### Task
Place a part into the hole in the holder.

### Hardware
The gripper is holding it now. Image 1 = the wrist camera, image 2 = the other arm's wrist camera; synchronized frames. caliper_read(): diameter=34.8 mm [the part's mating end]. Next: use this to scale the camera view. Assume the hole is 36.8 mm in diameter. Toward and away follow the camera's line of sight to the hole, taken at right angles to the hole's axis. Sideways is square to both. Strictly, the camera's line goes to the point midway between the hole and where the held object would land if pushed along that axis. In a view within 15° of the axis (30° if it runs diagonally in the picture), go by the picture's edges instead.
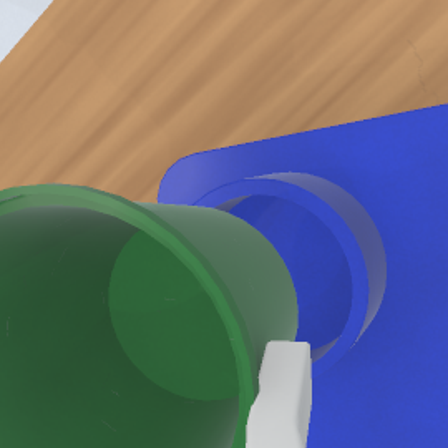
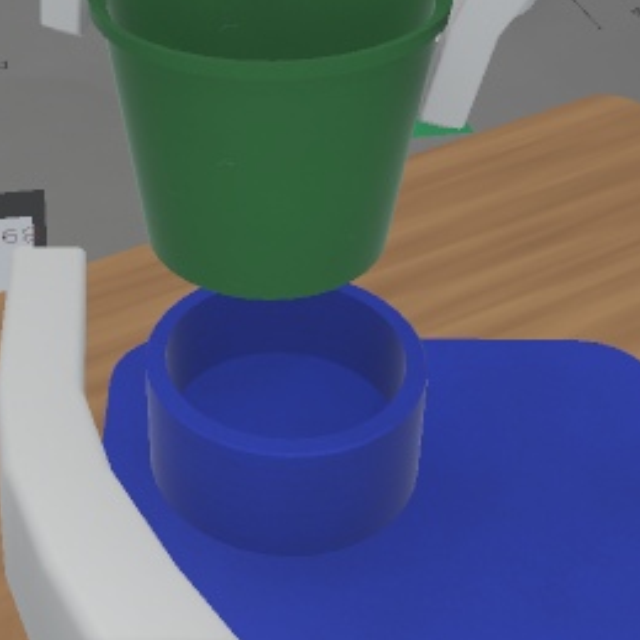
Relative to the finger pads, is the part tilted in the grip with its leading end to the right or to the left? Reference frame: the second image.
Right
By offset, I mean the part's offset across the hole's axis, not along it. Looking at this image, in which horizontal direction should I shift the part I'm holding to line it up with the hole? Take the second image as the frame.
To the right.
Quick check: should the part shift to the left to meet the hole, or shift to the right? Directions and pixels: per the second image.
It should shift to the right.
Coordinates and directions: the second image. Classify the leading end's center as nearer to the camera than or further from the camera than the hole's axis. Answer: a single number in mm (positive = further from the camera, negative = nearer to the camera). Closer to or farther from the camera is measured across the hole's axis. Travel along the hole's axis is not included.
1.5
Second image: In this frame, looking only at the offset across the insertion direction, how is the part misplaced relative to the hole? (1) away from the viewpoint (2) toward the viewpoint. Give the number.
1
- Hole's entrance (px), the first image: [263, 286]
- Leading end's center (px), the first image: [200, 307]
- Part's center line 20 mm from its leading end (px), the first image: [142, 340]
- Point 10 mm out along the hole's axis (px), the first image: [245, 297]
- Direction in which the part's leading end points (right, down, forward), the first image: [0.18, -0.22, 0.96]
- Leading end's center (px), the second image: [266, 225]
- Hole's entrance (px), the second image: [284, 353]
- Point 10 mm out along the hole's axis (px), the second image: [285, 302]
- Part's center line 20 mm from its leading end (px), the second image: [267, 106]
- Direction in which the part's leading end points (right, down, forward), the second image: [0.06, 0.84, 0.54]
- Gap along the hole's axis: 23.0 mm
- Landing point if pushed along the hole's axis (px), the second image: [264, 346]
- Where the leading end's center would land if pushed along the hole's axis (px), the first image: [247, 281]
